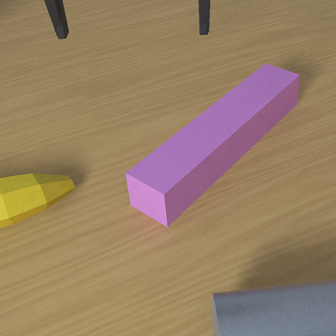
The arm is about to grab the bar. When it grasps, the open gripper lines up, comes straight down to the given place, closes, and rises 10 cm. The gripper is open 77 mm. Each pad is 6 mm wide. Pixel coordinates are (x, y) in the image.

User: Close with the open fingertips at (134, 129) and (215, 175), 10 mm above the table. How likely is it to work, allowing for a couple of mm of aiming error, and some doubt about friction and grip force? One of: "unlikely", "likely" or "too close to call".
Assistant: likely
